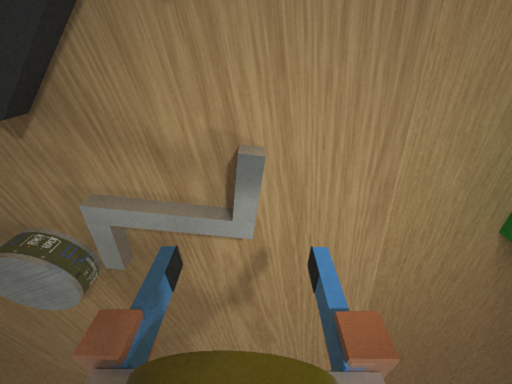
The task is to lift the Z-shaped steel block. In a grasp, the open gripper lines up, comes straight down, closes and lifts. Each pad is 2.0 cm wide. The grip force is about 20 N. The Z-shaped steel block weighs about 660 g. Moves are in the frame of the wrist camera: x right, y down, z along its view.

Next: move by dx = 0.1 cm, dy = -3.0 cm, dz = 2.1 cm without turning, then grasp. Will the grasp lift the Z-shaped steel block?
No.
